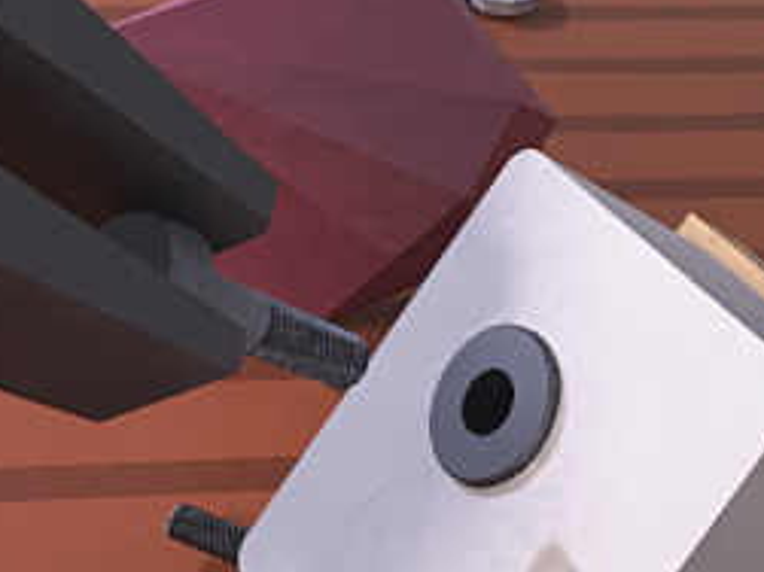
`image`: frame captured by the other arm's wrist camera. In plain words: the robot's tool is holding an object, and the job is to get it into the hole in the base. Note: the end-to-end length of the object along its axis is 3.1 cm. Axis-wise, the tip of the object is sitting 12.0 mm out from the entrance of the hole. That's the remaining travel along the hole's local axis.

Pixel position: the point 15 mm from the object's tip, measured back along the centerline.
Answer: [247, 321]
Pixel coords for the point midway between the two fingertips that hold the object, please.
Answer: [198, 308]
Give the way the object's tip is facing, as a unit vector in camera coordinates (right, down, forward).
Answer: [0.45, 0.32, 0.83]
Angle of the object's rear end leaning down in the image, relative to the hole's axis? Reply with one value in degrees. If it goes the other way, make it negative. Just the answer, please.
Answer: 0
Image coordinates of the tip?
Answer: [346, 361]
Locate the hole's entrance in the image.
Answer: [487, 402]
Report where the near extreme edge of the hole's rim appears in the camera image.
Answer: [510, 411]
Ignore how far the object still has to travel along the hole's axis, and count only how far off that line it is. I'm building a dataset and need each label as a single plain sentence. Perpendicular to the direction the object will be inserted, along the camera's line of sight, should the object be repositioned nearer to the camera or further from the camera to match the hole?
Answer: It should be repositioned nearer to the camera.
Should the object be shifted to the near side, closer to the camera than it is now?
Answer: Yes
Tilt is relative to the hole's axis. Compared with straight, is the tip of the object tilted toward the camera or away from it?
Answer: The tip is tilted 16° away from the camera.
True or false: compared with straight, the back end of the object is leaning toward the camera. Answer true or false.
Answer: true
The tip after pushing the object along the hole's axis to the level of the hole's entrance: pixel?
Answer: [439, 401]
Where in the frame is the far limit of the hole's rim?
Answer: [465, 392]
